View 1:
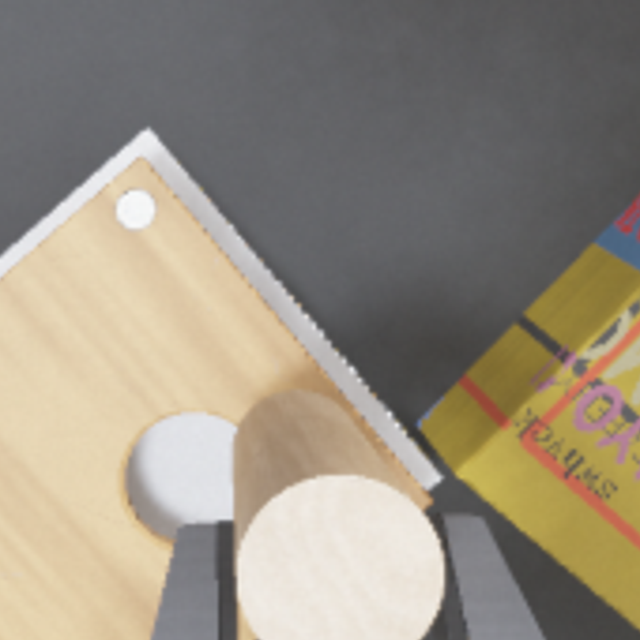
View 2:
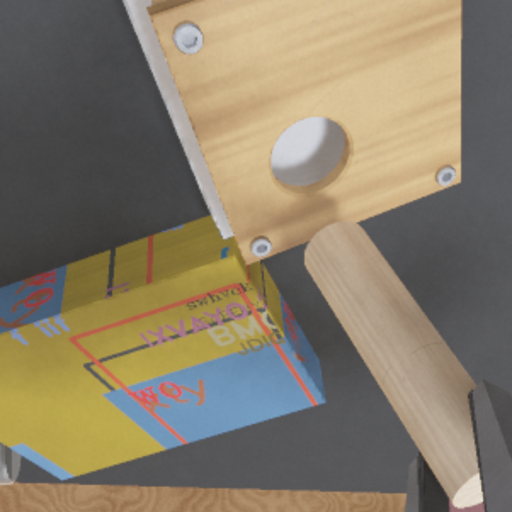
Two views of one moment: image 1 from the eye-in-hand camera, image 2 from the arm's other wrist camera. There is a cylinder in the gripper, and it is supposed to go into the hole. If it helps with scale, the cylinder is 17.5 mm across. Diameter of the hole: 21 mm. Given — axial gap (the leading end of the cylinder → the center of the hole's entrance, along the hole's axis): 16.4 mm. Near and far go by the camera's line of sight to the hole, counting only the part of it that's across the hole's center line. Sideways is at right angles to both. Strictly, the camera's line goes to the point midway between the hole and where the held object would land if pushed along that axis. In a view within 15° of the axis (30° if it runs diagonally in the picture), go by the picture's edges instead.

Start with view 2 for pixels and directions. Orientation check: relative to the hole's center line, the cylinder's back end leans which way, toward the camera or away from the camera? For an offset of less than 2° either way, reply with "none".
Away

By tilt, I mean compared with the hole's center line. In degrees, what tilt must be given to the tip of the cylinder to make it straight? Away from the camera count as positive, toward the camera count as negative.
+3.0°

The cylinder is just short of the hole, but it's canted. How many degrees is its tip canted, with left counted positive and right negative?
+2.6°

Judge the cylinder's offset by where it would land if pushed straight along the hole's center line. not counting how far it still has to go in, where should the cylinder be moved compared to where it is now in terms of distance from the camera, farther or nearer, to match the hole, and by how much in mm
nearer, 14.7 mm

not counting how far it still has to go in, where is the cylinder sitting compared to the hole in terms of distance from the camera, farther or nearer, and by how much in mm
farther, 14.7 mm
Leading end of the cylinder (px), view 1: [295, 453]
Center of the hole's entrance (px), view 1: [193, 483]
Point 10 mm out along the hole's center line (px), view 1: [192, 499]
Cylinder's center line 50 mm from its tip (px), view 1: [320, 523]
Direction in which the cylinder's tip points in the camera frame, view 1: [0.08, -0.15, 0.99]
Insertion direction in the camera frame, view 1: [0.07, -0.21, 0.97]
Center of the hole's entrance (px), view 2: [312, 158]
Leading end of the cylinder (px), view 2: [335, 249]
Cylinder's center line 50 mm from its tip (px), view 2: [432, 393]
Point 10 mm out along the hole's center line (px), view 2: [326, 181]
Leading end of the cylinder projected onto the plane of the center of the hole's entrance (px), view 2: [313, 212]
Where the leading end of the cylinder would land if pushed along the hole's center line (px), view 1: [289, 430]

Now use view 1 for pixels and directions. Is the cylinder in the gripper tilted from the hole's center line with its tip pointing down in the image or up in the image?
Down

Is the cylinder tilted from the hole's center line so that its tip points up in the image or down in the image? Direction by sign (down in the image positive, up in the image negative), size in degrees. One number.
3.9
